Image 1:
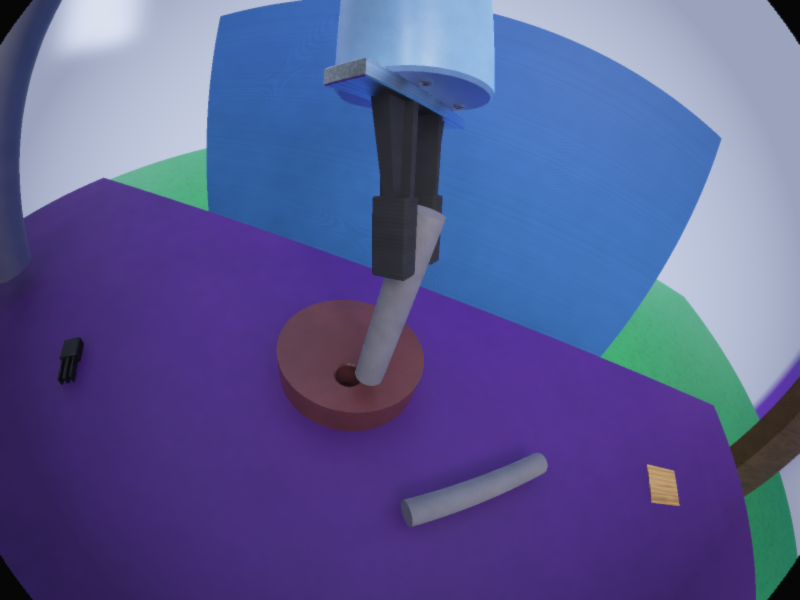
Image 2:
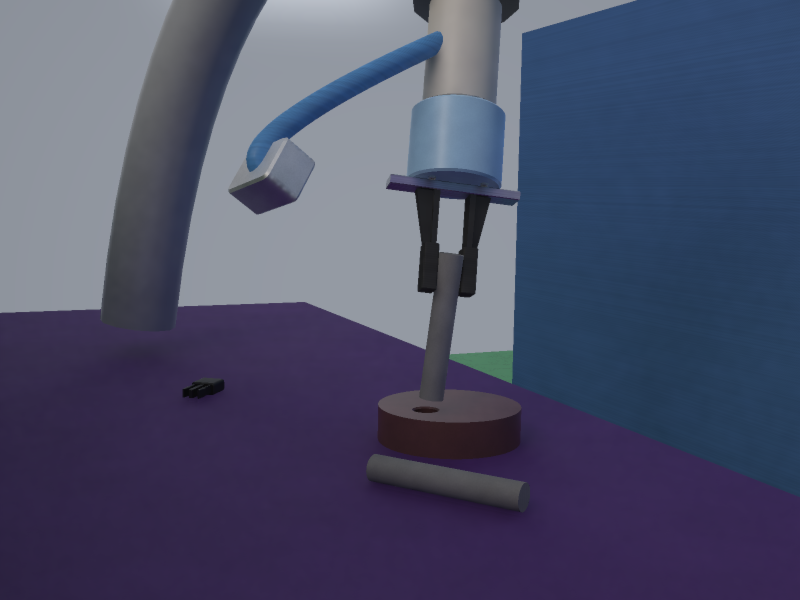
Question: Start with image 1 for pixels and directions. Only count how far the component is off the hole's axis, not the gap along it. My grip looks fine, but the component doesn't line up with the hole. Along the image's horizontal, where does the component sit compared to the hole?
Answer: To the right of it.

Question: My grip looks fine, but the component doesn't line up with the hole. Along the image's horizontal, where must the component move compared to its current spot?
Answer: To the left of it.

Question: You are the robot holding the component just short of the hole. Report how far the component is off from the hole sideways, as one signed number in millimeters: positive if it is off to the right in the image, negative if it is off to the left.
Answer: +11.3 mm

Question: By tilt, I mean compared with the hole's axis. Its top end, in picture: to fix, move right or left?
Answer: left

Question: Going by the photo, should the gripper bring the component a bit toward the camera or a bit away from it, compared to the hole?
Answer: A bit away from the camera, 5.1 mm.

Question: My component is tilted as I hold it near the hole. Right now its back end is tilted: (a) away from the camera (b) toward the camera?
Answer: a

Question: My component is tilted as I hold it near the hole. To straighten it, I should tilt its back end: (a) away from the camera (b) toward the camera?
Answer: b
